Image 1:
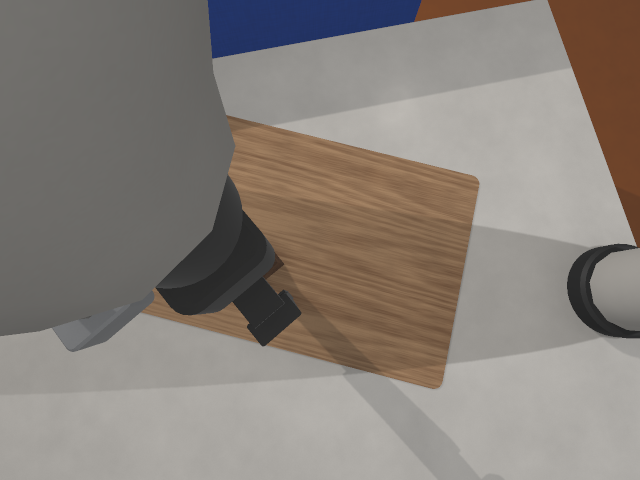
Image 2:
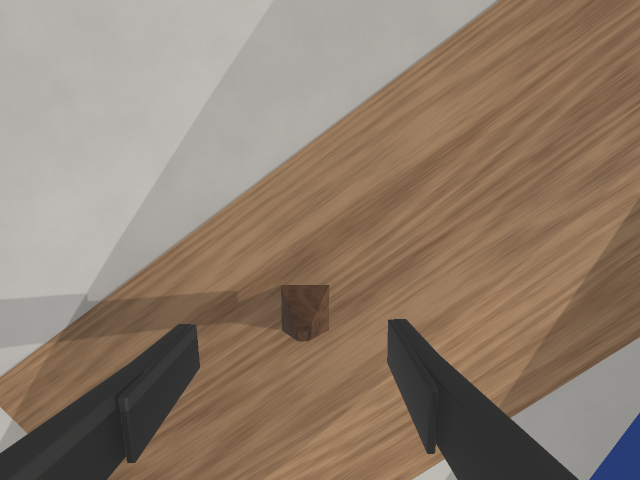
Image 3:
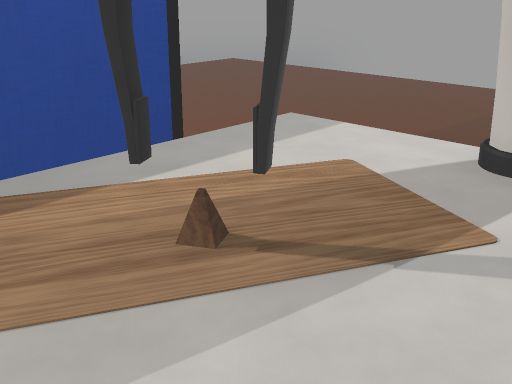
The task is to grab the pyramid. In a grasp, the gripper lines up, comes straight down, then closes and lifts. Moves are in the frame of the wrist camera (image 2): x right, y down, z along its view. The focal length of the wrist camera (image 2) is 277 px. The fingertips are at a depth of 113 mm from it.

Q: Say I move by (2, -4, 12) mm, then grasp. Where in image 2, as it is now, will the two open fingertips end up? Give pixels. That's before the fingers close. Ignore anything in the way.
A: (215, 326) and (385, 322)

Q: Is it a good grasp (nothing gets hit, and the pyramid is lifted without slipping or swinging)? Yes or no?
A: No
